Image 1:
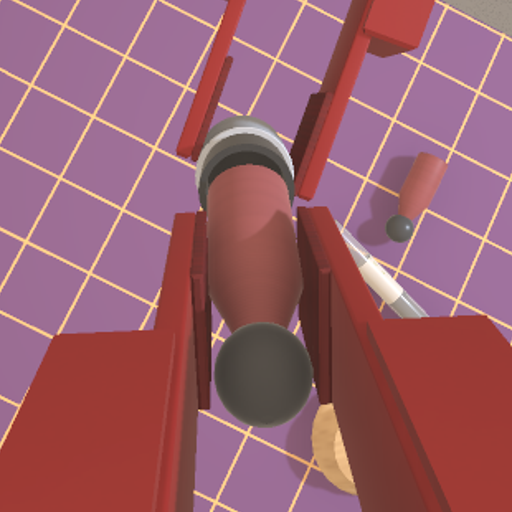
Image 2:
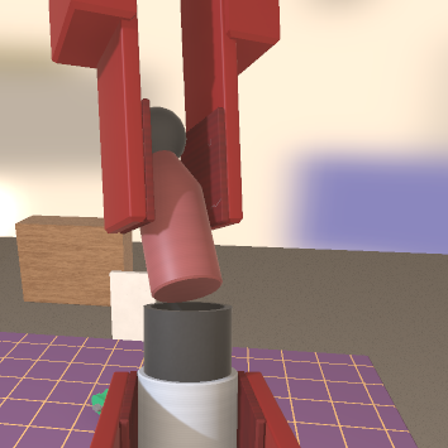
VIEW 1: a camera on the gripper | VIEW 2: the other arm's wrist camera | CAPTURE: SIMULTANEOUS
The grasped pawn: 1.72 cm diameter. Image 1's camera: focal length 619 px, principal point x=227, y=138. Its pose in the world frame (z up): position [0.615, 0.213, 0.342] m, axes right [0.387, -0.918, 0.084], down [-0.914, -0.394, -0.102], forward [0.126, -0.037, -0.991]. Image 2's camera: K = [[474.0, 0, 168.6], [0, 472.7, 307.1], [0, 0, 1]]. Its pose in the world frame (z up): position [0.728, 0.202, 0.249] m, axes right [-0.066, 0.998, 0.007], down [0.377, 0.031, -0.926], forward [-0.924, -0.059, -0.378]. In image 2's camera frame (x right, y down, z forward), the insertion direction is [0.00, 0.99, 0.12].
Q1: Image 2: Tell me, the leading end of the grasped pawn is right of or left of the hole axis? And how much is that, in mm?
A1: 0.1 mm left
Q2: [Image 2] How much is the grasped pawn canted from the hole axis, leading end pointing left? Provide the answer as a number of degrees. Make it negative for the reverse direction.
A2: -11
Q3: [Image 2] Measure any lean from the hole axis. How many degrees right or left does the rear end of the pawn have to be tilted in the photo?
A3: 11° right.
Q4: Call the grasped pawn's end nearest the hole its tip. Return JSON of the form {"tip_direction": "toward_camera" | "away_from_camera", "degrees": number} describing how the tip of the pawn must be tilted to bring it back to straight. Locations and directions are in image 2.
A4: {"tip_direction": "away_from_camera", "degrees": 23}
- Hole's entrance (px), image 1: x=246, y=191
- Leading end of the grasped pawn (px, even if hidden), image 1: x=247, y=195
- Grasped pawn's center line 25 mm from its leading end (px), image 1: x=255, y=284
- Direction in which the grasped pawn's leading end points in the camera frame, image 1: [-0.03, -0.57, 0.82]
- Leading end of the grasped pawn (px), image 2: x=187, y=290
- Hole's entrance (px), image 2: x=187, y=306
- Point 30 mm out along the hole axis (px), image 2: x=188, y=177
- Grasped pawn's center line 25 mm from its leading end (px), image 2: x=169, y=198
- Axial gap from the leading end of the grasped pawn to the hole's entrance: 3.7 mm
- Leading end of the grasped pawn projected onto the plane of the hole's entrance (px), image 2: x=187, y=306
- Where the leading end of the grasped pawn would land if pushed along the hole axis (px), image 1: x=247, y=191
